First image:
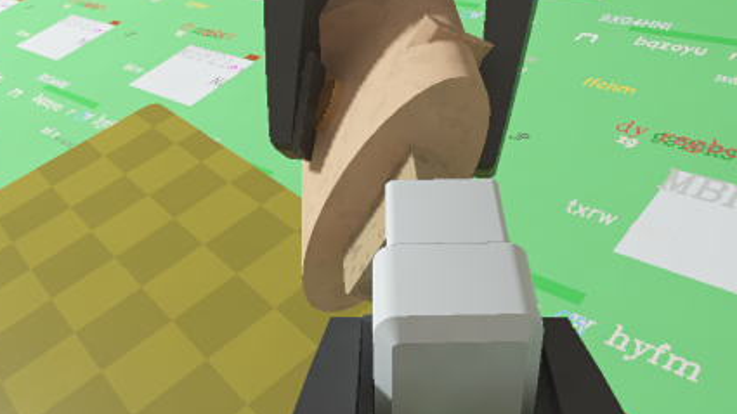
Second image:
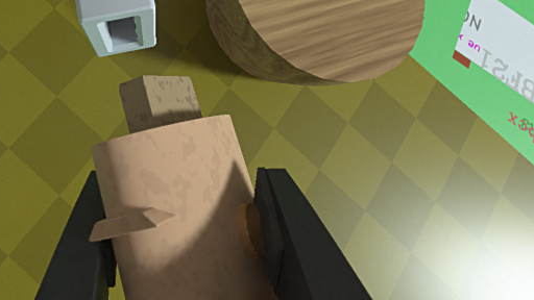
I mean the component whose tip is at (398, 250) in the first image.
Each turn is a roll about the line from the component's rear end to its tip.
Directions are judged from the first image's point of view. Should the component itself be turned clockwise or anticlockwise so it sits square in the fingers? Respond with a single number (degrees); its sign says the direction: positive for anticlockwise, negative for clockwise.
+28

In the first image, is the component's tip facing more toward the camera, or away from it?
Toward
